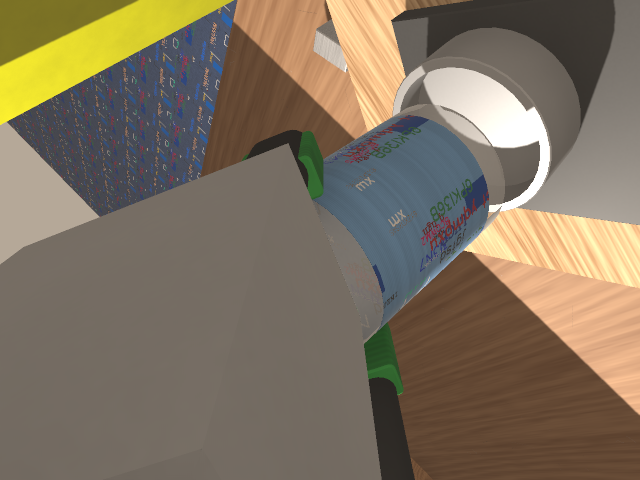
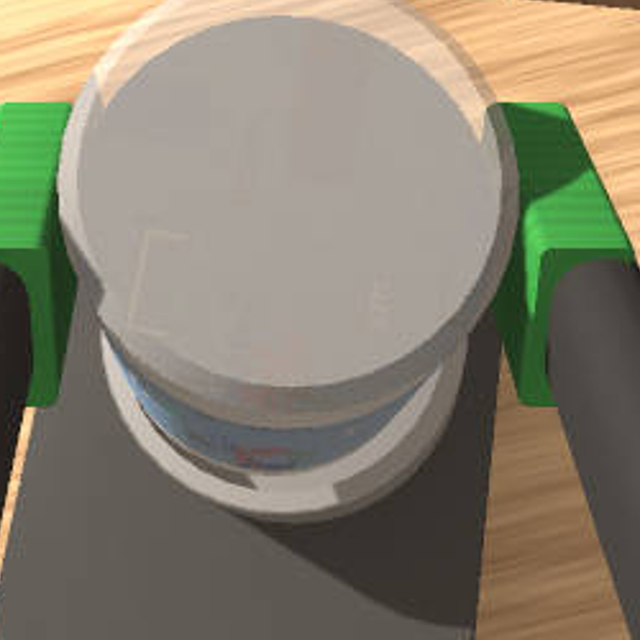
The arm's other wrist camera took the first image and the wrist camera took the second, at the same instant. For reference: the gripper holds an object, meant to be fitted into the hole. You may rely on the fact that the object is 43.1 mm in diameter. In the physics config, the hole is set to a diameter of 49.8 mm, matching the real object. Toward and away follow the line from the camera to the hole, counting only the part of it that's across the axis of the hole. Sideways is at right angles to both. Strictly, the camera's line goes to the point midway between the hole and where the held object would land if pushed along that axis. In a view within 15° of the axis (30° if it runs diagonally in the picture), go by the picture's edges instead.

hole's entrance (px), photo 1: (464, 141)
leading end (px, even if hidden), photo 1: (442, 170)
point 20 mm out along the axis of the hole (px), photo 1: (430, 174)
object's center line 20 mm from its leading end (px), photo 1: (402, 200)
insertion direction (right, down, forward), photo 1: [0.64, -0.60, 0.48]
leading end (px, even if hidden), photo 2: (270, 316)
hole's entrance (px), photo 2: (281, 320)
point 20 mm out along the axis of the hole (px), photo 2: (269, 292)
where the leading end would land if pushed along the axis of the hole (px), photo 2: (281, 339)
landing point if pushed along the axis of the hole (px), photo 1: (471, 140)
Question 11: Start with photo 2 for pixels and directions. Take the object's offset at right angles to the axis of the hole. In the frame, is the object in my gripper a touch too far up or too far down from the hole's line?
down
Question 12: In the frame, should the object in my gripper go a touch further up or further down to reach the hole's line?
up
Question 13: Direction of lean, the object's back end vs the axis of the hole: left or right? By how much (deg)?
7 degrees right
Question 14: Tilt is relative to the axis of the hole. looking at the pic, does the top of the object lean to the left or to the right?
right
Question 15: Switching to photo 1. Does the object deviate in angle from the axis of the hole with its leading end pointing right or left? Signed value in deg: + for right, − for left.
5
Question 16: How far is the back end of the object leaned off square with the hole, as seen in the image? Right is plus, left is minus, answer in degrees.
-5°
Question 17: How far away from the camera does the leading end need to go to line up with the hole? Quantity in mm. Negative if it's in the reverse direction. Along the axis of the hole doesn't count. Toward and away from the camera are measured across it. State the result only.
2.4
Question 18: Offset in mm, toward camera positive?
2.4 mm
